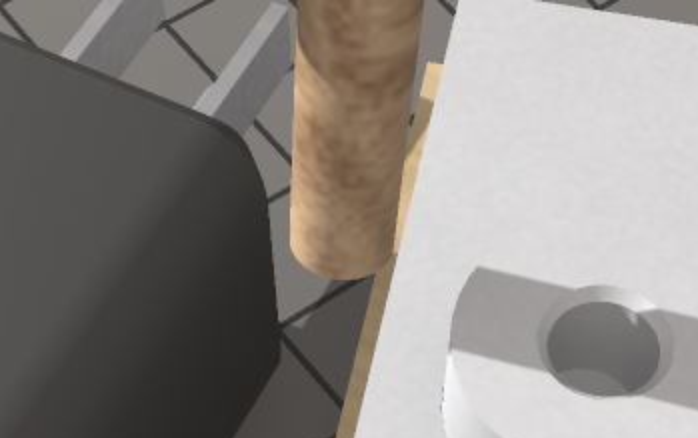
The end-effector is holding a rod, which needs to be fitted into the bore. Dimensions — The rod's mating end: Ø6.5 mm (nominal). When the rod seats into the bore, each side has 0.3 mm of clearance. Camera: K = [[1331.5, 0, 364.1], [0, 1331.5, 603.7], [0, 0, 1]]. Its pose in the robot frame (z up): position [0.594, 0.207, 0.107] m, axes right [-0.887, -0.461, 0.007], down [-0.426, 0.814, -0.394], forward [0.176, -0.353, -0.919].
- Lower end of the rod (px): (341, 241)
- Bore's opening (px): (605, 341)
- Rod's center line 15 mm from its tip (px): (358, 28)
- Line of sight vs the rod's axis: 46°
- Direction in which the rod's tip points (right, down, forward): [-0.07, 0.51, 0.86]
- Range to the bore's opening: 8.6 cm
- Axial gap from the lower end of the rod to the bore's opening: 3.0 mm
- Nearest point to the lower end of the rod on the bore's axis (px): (614, 313)
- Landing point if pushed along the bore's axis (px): (342, 271)
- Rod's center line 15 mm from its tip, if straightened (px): (339, 53)
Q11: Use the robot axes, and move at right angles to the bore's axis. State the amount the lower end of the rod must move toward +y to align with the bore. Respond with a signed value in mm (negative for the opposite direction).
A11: -2.9
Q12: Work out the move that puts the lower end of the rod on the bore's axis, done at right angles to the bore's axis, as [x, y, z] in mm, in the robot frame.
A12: [-17.0, -2.9, 0.0]
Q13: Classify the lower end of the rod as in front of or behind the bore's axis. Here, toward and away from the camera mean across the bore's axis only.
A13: Behind
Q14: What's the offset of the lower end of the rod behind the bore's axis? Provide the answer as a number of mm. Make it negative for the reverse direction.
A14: 2.8
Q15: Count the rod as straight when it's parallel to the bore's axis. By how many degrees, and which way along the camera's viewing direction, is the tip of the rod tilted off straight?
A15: 8° toward the camera
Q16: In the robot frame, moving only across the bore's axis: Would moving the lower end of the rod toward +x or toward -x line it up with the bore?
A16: -x
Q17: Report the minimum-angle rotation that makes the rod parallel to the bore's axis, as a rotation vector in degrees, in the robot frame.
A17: [-8, 0, 0]
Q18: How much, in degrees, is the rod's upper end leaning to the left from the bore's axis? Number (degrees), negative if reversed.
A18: -3
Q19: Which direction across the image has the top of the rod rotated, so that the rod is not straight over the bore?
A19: Right
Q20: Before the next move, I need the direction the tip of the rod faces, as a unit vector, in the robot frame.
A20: [0.00, 0.14, -0.99]
